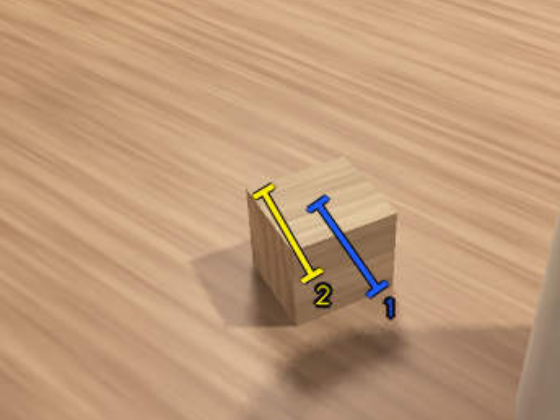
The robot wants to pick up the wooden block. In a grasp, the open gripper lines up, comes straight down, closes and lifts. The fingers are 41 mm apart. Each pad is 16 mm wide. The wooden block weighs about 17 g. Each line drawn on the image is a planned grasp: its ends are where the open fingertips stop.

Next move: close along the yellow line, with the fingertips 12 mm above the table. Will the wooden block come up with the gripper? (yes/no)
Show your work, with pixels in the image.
Open fingertips: (263, 191) and (312, 275)
Way in: a finger hits the wooden block at (338, 226).
Answer: no
